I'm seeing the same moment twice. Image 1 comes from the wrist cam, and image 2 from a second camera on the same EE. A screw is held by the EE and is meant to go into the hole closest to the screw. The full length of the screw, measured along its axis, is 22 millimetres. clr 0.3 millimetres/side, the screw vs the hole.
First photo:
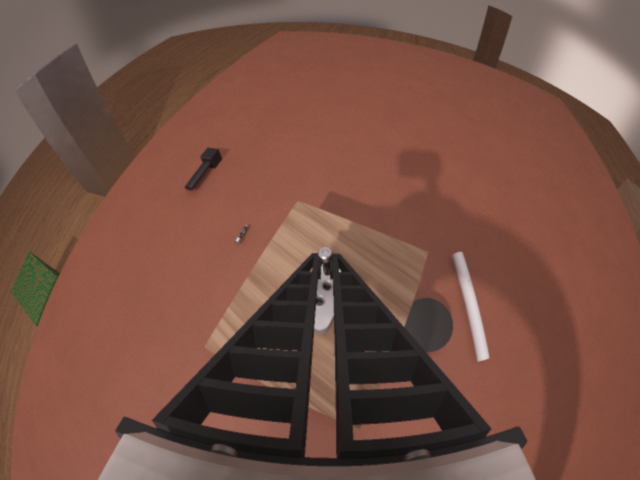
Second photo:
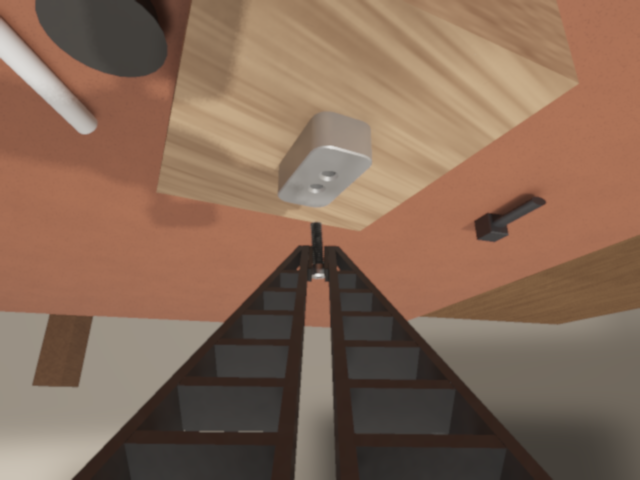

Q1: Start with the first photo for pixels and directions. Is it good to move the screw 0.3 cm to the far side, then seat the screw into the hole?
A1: Not yet. That move goes the wrong way. Tilt the screw's tail end 4° right and 6° to the near side, pivoting on its leading end. Move the screw 0.3 cm to the near side. Then guide it straight in.
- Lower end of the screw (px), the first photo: [327, 272]
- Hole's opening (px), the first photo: [327, 285]
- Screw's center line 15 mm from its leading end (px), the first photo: [326, 259]
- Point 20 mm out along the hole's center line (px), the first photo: [327, 273]
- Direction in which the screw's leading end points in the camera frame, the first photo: [0.08, 0.60, 0.80]
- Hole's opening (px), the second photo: [316, 188]
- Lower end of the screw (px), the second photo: [315, 223]
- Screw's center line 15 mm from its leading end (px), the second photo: [318, 258]
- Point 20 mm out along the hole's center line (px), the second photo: [315, 233]
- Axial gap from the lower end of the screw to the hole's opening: 1.4 cm
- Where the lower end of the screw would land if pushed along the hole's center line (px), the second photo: [316, 191]
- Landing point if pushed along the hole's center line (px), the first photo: [327, 281]
